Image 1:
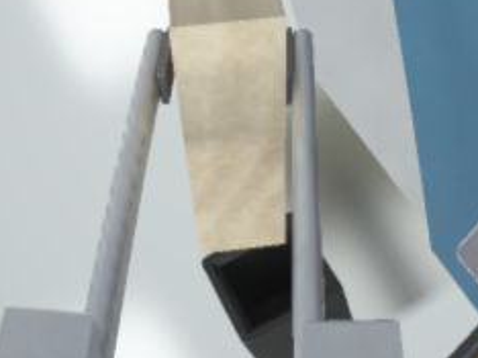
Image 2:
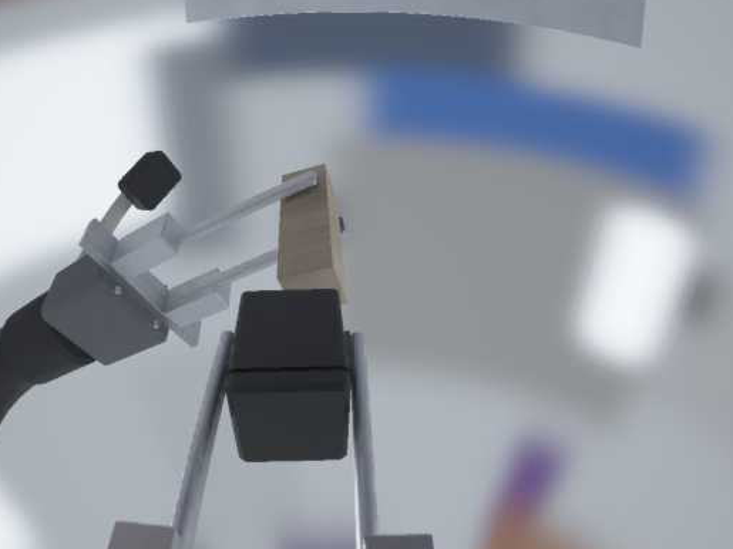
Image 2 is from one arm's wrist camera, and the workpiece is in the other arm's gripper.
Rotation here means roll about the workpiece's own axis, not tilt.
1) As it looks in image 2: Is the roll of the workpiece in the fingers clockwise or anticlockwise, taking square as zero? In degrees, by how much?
Clockwise, 9.7°

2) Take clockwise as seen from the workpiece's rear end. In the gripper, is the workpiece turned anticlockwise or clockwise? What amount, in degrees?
Anticlockwise, 9.7°

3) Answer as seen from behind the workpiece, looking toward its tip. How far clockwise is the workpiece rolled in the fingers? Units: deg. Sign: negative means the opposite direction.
-9.7

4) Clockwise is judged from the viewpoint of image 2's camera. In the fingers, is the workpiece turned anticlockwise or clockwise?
Clockwise
